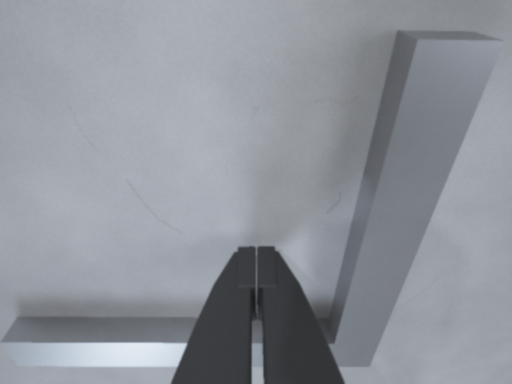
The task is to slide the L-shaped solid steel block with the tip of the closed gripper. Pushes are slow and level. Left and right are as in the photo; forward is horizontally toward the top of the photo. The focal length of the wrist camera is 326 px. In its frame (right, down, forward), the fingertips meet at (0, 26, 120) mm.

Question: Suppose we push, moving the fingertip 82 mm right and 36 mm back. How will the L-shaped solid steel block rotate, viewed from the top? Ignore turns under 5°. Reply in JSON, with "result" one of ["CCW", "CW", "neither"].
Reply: {"result": "CW"}

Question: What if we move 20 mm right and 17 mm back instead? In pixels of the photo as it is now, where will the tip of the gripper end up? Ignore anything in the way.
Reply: (307, 292)
